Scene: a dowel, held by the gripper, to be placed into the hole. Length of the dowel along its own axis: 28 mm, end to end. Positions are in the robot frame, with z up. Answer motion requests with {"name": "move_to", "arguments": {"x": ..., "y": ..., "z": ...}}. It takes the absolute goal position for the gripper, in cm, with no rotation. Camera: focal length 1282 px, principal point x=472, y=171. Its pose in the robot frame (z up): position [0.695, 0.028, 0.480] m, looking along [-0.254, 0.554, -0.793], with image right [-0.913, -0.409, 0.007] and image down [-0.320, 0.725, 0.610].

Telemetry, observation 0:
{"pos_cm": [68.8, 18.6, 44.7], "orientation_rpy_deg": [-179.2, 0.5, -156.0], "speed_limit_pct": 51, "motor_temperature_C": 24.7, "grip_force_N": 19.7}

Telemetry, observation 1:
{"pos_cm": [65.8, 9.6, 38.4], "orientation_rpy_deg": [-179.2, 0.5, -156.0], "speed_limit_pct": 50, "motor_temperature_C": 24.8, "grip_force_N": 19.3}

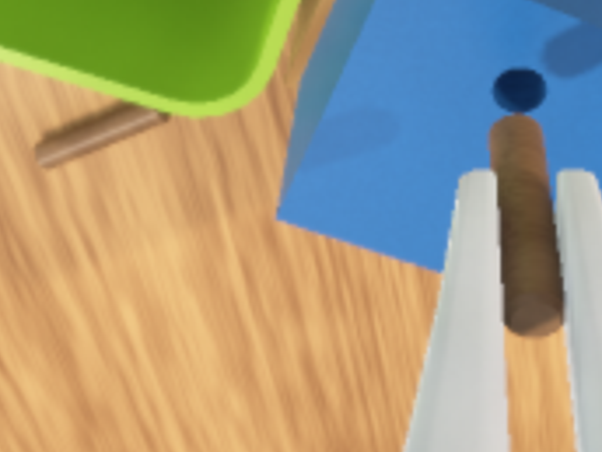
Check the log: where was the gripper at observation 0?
[68.8, 18.6, 44.7]

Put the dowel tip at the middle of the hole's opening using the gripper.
{"name": "move_to", "arguments": {"x": 65.7, "y": 9.6, "z": 37.5}}

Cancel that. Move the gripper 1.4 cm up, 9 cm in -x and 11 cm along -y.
{"name": "move_to", "arguments": {"x": 56.8, "y": -1.4, "z": 39.8}}
